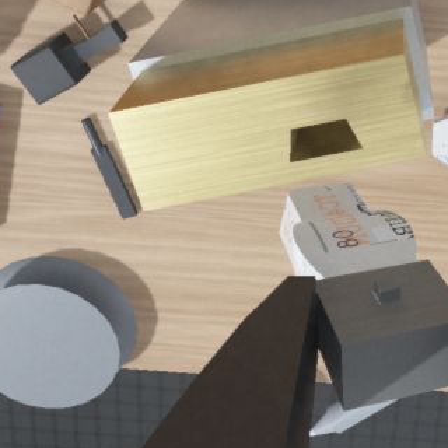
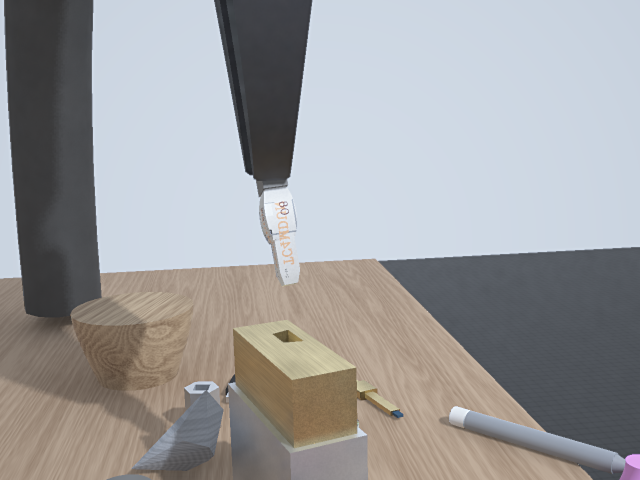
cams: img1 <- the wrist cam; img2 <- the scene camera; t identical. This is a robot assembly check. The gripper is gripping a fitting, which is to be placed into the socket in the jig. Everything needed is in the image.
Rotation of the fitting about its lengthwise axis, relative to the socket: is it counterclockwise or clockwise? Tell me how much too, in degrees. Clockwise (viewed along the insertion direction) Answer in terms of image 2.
Clockwise, 12 deg

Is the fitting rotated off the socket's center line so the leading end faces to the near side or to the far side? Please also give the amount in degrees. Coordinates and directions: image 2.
Near side, 17 deg
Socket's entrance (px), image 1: (322, 139)
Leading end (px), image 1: (315, 197)
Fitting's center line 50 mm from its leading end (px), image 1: (378, 310)
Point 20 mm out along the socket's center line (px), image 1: (315, 176)
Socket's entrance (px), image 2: (286, 336)
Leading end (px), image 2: (289, 284)
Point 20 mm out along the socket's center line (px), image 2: (285, 296)
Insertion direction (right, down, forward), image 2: [0.02, 0.98, 0.19]
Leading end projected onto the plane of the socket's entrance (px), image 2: (291, 336)
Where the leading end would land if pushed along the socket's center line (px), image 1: (323, 147)

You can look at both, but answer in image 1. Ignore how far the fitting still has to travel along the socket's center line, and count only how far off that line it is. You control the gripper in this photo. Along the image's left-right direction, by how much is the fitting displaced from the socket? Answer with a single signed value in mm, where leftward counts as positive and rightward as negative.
-0.7 mm

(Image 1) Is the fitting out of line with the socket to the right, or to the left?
right
